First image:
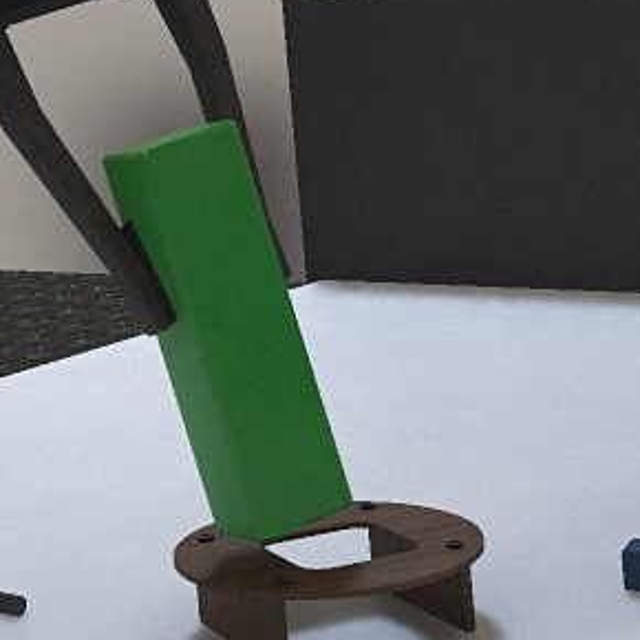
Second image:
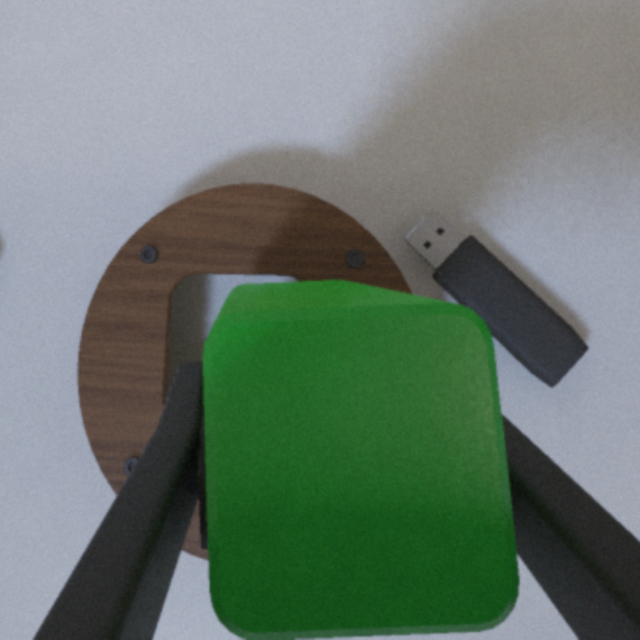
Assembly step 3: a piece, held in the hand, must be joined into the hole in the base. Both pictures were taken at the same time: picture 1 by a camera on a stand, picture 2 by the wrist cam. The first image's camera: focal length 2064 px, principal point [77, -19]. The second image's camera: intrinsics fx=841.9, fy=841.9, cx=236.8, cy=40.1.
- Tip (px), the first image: [285, 517]
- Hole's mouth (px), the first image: [338, 544]
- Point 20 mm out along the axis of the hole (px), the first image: [333, 477]
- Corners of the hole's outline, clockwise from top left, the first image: [253, 540], [364, 518], [427, 547], [311, 571]
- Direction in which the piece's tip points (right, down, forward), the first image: [0.30, 0.95, -0.01]
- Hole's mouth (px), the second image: [237, 350]
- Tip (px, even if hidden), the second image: [295, 352]
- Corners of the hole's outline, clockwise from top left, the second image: [171, 272], [310, 276], [309, 434], [161, 425]
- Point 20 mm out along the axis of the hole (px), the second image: [220, 349]
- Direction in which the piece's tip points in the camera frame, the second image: [0.01, 0.25, 0.97]
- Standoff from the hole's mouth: 10.8 mm
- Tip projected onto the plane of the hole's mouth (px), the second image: [301, 352]
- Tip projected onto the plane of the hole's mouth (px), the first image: [288, 554]
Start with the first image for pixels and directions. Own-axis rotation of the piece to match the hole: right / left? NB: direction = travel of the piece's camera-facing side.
Left
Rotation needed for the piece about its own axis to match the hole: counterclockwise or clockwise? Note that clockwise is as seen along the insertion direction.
Clockwise
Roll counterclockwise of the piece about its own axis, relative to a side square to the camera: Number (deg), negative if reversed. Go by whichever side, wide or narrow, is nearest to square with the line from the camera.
26
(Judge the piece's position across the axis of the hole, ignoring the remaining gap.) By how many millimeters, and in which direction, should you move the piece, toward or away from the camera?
7.3 mm away from the camera
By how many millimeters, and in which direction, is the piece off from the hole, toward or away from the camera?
7.3 mm toward the camera
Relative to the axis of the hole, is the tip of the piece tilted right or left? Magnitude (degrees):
Right, 12 degrees
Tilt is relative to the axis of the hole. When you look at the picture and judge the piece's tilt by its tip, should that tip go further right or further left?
The tip should go further left.
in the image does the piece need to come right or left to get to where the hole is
right
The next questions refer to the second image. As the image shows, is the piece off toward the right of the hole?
Yes
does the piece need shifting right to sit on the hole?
no
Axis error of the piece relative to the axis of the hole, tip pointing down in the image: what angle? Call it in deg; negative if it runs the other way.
-6
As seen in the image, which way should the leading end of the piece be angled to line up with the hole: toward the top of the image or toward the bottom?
bottom
